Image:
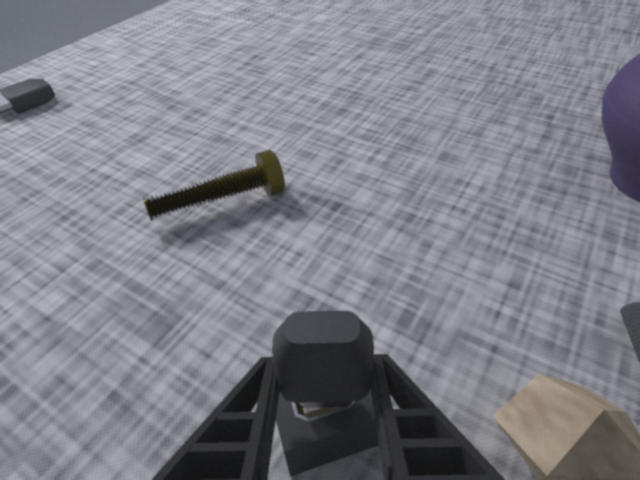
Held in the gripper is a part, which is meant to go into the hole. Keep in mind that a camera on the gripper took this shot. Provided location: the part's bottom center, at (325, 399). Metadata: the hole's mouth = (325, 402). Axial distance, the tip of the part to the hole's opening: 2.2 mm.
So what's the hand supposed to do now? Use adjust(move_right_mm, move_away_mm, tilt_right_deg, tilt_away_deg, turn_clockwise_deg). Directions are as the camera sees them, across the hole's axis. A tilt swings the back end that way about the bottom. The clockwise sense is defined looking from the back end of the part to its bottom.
adjust(-0.1, 0.2, 0, 0, -17)
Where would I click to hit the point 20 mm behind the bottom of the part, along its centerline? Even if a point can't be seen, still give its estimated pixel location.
(323, 357)
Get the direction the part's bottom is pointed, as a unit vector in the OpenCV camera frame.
[0.03, 0.69, 0.72]
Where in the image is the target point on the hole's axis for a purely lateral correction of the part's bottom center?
(325, 398)
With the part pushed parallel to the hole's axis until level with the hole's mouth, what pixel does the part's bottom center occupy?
(326, 403)
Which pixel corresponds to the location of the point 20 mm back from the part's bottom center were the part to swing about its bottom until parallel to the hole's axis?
(323, 357)
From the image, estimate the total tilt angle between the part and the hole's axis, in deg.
0
